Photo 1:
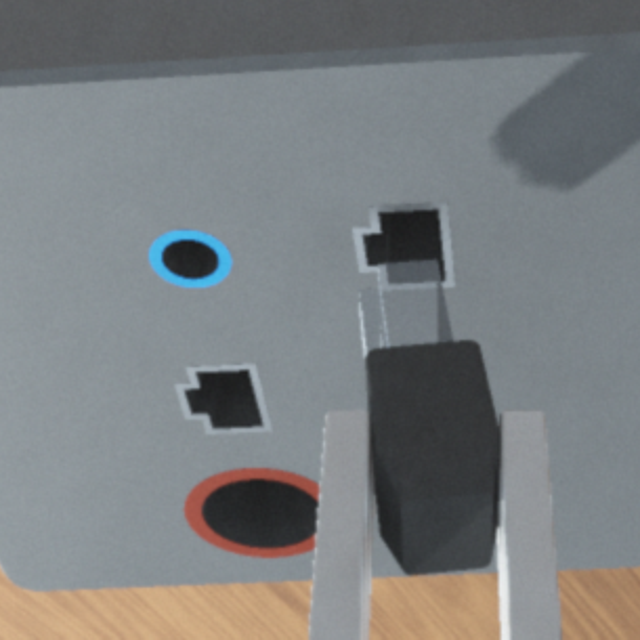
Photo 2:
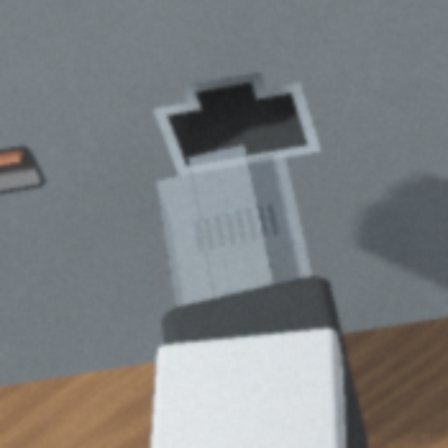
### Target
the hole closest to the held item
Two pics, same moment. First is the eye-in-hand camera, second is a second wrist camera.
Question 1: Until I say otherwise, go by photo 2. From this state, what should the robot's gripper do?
Tilt the held item's back end 10° left and 5° to the near side, pivoting on its tip. Turn it 4° counterclockwise, as seen from its back end. Move the held item 1.0 mm right. Then guide it straight in.
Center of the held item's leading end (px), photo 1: x=408, y=301
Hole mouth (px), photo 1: x=412, y=247
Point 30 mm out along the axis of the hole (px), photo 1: x=408, y=461
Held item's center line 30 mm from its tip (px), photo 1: x=441, y=502
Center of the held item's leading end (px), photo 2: x=226, y=187
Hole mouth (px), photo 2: x=238, y=130
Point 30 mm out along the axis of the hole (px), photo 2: x=234, y=393
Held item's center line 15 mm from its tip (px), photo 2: x=253, y=326
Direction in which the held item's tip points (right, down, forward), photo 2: [-0.17, -0.71, 0.68]
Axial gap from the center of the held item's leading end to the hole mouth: 7.7 mm
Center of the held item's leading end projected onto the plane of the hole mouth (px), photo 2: x=227, y=127
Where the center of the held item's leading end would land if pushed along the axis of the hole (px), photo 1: x=409, y=253

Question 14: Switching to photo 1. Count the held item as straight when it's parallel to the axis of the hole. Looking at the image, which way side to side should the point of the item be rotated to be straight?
Right

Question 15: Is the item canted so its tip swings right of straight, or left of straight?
Left
